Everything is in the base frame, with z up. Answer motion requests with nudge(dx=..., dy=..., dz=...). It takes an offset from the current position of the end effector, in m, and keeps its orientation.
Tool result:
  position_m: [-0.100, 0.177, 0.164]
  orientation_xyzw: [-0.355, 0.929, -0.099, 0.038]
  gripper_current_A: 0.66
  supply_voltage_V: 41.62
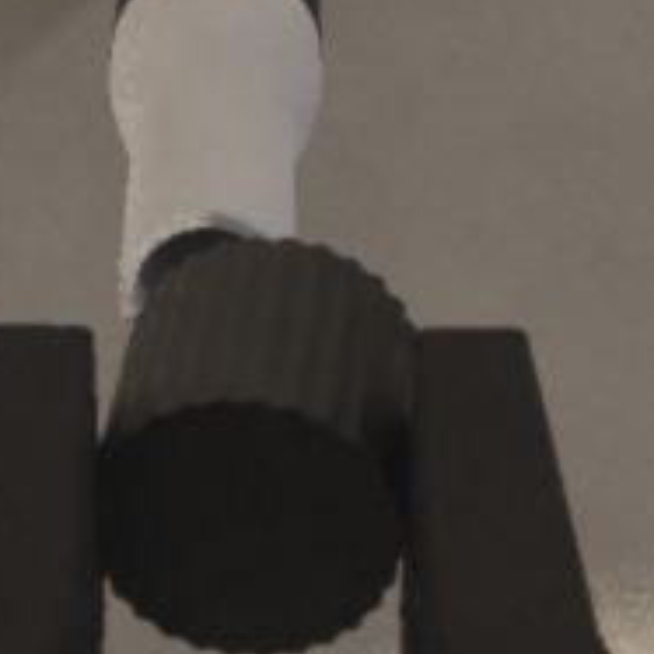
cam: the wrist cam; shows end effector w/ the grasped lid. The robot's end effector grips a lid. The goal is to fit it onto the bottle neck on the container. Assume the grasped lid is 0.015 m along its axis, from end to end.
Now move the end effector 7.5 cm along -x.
nudge(dx=-0.075, dy=0.000, dz=0.000)
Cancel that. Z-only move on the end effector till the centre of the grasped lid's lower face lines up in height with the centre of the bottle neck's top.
nudge(dx=0.000, dy=0.000, dz=-0.015)
